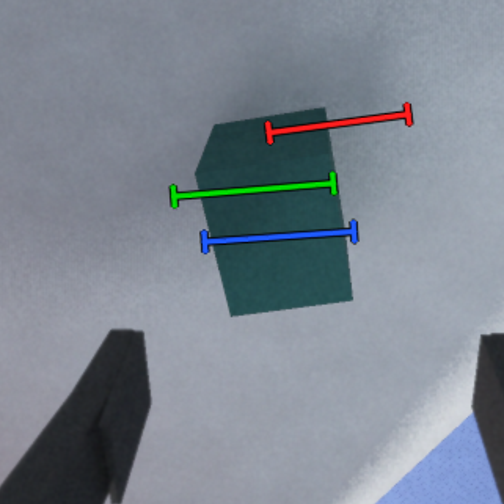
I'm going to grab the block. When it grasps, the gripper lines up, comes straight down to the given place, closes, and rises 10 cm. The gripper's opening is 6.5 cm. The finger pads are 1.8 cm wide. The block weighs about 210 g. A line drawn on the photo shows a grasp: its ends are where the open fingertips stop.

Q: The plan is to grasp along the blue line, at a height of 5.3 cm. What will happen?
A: It's held firmly, and lifts cleanly.
